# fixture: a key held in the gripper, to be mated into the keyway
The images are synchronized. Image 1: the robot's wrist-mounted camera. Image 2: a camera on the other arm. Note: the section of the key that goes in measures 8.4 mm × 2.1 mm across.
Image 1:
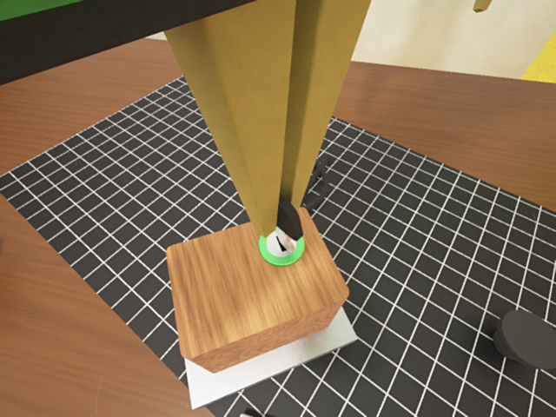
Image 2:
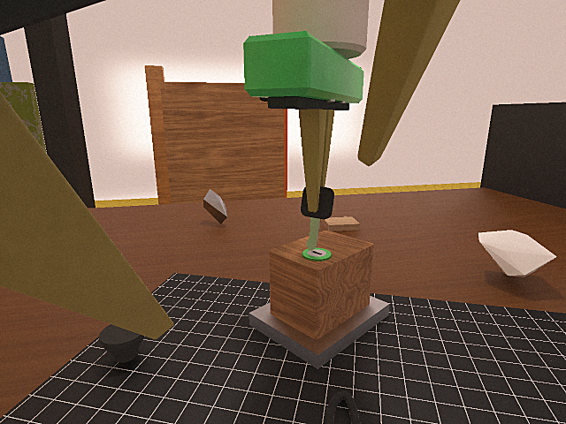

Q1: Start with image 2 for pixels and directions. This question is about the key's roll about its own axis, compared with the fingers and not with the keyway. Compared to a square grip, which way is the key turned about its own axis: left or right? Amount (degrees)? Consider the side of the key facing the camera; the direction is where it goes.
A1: 0°

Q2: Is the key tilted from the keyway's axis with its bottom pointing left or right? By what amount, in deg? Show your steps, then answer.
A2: Bottom at [310, 250]
20 mm back along its center line: [314, 224]
If it were straight, that would be at [311, 225]
The difference has a component of 3.0 px right
At about 1.33 px/mm, that's 3.0 / 1.33 = 2.3 mm
Its back end leans asin(2.3 / 20) = 7° that way, so its bottom points left
Answer: 7° left

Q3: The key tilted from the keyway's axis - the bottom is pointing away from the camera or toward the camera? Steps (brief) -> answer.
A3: If it were straight, the key would be seen about 68° from end-on
It's seen about 78° from end-on
Its back end leans 78 - 68 = 10° away from the camera, so its bottom points toward the camera
Answer: toward

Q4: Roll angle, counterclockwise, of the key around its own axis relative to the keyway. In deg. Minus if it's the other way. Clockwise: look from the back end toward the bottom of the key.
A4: +23

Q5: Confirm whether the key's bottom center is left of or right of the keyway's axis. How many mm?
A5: 4.8 mm left
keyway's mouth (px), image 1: [281, 243]
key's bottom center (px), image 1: [288, 248]
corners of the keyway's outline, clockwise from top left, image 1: [275, 236], [280, 234], [287, 250], [282, 252]
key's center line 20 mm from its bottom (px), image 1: [282, 230]
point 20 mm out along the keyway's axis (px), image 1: [282, 220]
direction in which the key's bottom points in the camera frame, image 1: [0.17, 0.50, 0.85]
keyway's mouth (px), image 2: [316, 252]
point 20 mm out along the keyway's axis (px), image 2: [317, 228]
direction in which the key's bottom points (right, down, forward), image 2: [-0.13, 0.99, 0.11]
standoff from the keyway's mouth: 1.5 mm
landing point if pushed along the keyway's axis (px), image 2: [310, 252]
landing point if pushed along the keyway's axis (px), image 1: [288, 249]

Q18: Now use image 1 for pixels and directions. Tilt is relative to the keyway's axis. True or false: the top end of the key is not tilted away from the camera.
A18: True

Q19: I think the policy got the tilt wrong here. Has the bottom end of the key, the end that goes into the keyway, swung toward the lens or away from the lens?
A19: away
